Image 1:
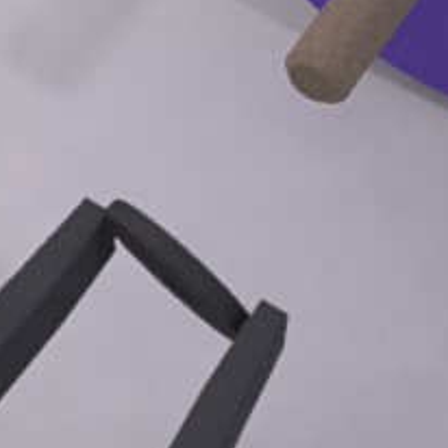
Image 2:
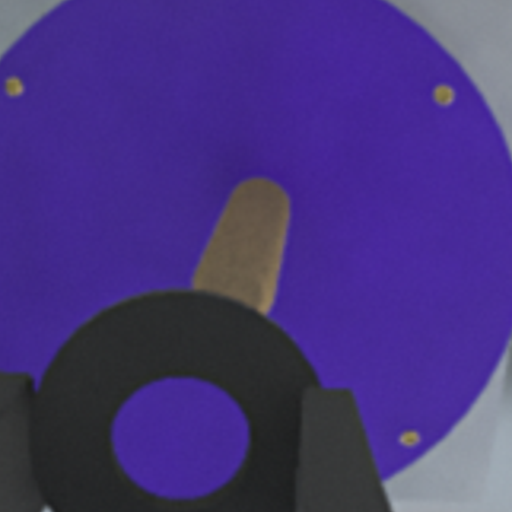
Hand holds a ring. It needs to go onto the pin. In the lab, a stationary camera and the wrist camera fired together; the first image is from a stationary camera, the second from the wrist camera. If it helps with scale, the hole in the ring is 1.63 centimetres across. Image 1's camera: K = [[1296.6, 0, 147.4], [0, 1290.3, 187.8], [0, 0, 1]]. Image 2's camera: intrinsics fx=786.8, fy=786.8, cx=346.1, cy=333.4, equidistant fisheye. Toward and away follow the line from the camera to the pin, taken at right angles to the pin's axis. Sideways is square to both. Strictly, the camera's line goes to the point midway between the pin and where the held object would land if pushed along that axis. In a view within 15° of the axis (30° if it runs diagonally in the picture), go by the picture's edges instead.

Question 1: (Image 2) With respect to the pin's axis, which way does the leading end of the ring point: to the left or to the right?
left
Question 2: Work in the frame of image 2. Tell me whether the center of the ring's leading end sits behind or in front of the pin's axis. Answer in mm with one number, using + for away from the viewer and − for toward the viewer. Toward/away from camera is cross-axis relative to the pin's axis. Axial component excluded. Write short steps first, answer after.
Image 2: leading end at [180, 435], pin at [231, 293]
Image 1: leading end at [185, 263], pin at [311, 83]
Let g be the gap along the axis, d the offset away from image 2's camera, and s the offset to the right in image 2
s ≈ -0.9 mm
In image 2 it looks 18.0 mm out along the axis: 0.39 g + 0.92 d + 0.01 s = 18.0
In image 1 it looks 40.6 mm out along the axis: 0.84 g - 0.55 d - 0.02 s = 40.6
Solving: g = 47.8 mm, d = -0.7 mm
Answer: -0.7
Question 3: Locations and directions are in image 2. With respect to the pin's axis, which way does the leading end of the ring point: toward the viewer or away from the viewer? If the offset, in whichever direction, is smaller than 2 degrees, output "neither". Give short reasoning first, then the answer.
If it were straight, the ring would be seen about 34° from end-on
It's seen about 18° from end-on
Its tail end leans 34 - 18 = 16° toward the viewer, so its leading end points away from the viewer
Answer: away
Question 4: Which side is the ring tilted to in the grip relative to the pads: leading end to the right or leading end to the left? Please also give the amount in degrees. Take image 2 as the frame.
left, 11 degrees
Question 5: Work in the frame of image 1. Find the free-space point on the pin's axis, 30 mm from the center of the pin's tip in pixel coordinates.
[233, 190]
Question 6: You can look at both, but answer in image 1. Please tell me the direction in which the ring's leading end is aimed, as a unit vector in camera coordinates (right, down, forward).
[0.68, -0.72, 0.14]
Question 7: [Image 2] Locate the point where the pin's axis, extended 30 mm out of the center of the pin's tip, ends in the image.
[206, 373]
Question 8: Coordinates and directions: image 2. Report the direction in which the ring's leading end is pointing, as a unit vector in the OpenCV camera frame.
[-0.21, -0.19, 0.96]
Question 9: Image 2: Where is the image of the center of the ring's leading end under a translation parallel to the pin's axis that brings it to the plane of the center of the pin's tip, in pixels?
[228, 287]
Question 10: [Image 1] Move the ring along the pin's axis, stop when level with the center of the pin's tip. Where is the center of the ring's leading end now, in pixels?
[313, 87]
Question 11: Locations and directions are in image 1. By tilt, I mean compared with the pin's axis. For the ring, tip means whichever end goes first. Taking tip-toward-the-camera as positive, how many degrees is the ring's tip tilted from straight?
17 degrees
